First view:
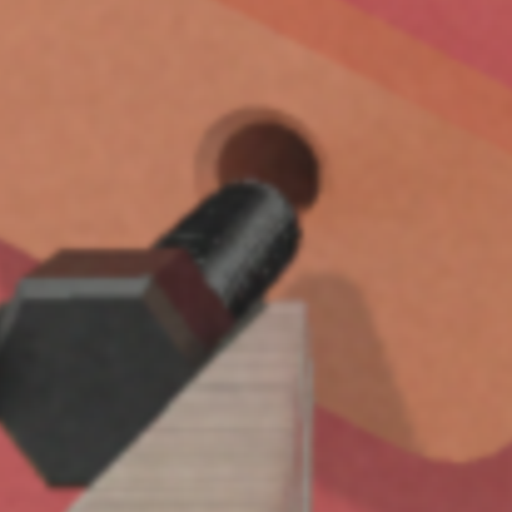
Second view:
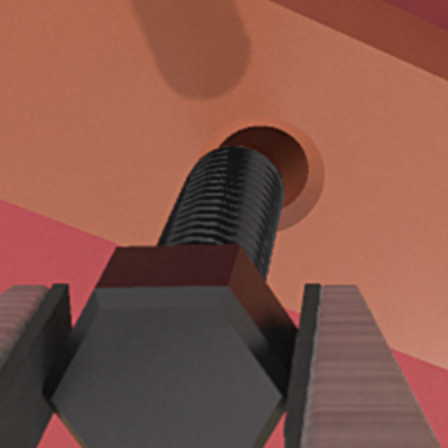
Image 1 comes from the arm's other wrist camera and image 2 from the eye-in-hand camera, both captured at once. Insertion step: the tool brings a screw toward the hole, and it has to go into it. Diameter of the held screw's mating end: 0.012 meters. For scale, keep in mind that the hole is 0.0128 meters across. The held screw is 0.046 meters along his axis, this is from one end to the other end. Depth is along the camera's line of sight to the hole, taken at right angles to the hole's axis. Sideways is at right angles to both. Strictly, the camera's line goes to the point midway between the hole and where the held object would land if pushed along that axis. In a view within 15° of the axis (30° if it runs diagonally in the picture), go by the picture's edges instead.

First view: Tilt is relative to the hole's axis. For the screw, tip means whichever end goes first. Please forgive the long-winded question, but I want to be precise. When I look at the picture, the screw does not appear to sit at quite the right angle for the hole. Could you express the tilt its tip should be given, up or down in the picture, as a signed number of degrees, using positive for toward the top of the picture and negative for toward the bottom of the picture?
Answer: -6°

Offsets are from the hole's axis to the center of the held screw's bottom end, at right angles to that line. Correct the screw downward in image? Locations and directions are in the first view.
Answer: No

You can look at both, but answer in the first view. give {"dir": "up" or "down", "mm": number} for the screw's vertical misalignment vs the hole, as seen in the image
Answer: {"dir": "down", "mm": 4.5}

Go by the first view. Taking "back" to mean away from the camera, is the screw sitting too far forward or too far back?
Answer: too far forward

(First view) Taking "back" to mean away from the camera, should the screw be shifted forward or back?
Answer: back

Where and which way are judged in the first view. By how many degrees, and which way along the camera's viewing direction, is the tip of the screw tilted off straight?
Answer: 4° away from the camera
